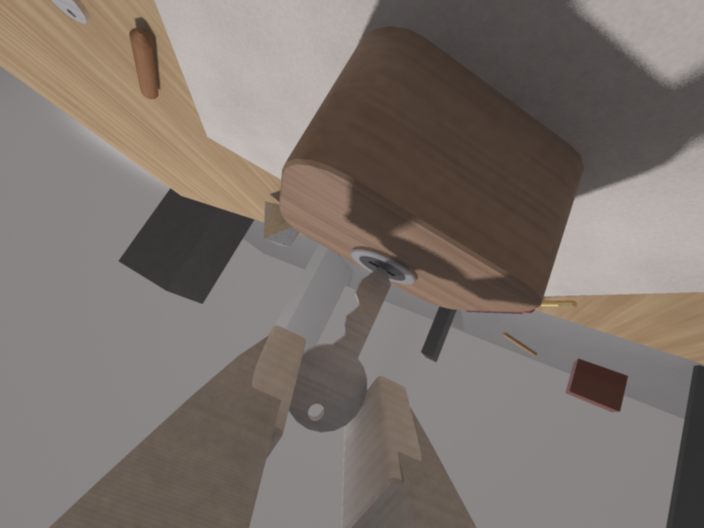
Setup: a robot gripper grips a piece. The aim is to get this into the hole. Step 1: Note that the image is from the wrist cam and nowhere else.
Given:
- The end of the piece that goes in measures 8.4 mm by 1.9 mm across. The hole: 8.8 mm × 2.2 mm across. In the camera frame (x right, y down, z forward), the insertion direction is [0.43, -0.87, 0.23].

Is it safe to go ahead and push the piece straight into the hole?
Yes. It's lined up and straight, so guide it straight in.
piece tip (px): [381, 269]
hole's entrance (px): [381, 268]
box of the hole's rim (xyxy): [367, 260, 396, 276]
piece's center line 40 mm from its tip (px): [316, 407]
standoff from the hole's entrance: 0.2 mm
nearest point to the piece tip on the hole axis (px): [381, 269]
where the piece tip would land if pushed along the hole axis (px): [382, 268]
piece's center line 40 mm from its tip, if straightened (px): [316, 407]
